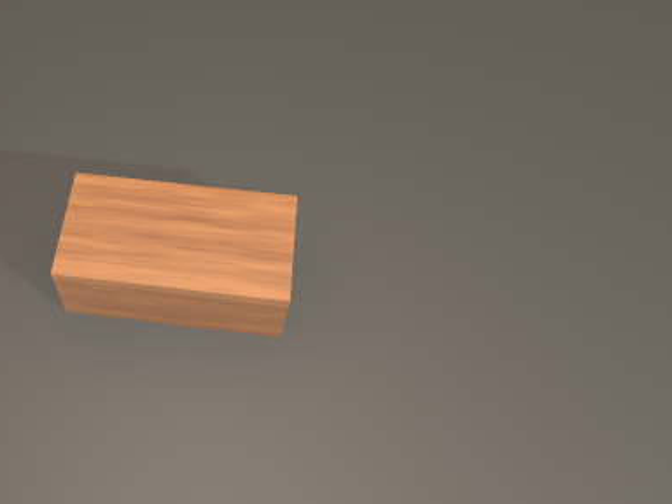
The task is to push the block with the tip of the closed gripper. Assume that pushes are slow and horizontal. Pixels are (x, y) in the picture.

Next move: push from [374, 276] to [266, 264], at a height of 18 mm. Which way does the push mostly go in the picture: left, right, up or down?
left

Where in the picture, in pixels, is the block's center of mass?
[178, 255]

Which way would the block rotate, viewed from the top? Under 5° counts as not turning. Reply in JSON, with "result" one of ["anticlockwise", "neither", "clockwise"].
{"result": "neither"}
